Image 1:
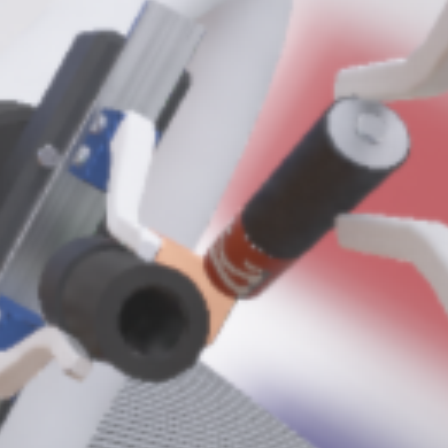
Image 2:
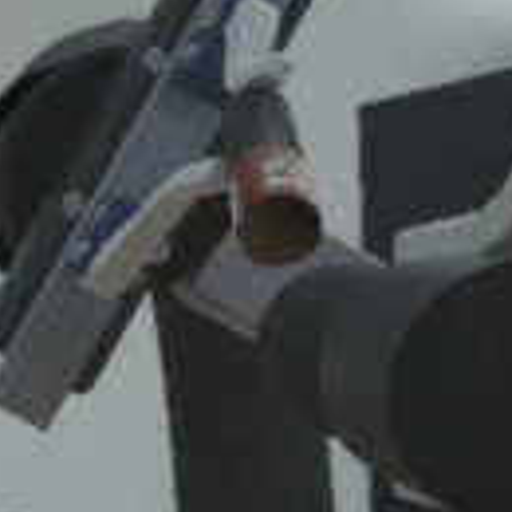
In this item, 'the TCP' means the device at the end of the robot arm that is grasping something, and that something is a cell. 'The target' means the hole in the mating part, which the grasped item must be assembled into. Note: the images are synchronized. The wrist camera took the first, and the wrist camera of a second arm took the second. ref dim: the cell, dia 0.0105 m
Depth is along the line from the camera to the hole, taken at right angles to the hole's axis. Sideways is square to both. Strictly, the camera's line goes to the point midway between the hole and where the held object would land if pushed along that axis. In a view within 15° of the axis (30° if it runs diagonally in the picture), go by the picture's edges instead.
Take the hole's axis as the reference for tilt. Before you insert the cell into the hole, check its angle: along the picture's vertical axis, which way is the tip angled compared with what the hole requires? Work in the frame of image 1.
Down

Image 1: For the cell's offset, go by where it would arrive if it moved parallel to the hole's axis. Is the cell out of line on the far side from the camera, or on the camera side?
On the far side from the camera, 4.8 mm.

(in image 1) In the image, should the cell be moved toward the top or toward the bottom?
Bottom

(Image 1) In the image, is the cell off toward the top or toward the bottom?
Top

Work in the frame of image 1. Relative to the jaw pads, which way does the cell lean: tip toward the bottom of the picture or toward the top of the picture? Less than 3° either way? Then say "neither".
Down
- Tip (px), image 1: (235, 269)
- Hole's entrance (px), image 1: (152, 322)
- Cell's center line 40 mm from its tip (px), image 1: (352, 147)
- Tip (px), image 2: (278, 231)
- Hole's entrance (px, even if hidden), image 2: (340, 348)
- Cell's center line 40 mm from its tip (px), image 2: (257, 124)
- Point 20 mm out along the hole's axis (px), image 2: (278, 332)
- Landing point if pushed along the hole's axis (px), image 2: (318, 232)
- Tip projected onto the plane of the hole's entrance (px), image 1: (205, 260)

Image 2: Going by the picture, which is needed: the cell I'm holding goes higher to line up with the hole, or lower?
lower

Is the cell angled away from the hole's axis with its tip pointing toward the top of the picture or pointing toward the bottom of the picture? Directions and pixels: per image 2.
Down
